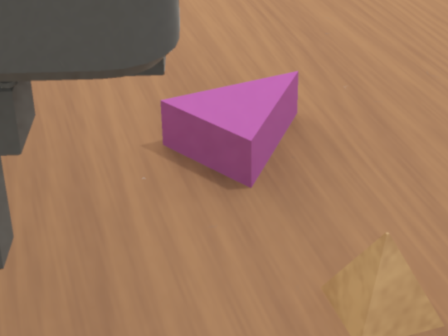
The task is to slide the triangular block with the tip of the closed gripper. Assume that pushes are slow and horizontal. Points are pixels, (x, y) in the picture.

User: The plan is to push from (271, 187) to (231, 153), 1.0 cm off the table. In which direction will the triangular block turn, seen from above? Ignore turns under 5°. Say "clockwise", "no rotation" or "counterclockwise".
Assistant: clockwise
